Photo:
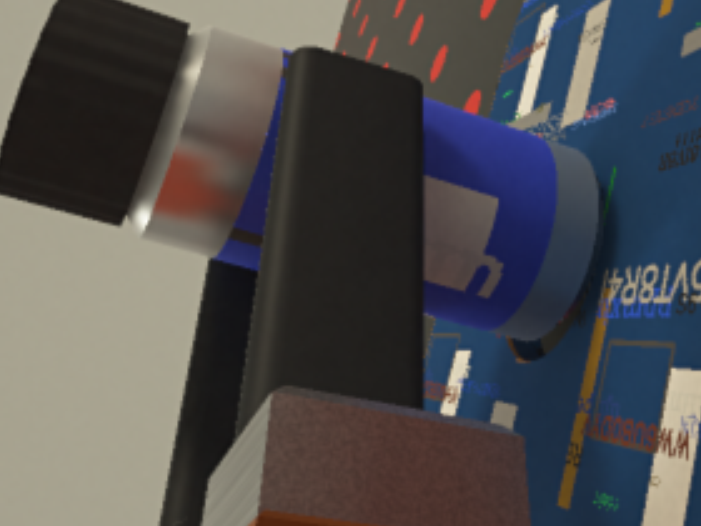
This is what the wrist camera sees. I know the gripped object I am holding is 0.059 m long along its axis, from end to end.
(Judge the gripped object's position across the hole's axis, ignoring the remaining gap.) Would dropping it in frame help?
Yes
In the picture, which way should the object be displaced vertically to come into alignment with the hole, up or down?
Down
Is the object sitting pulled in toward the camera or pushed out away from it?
Pulled in toward the camera, 4.8 mm.
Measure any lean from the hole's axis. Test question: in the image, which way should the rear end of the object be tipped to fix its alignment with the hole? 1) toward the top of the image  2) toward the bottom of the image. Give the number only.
1
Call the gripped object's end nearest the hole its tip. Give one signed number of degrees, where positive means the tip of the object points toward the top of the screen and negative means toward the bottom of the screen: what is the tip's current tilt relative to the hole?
2
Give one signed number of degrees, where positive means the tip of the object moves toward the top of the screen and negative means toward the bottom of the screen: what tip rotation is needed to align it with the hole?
-2
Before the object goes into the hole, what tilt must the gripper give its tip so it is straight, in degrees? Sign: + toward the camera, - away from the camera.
+3°
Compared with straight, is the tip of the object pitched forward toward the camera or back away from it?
The tip is pitched back away from the camera.
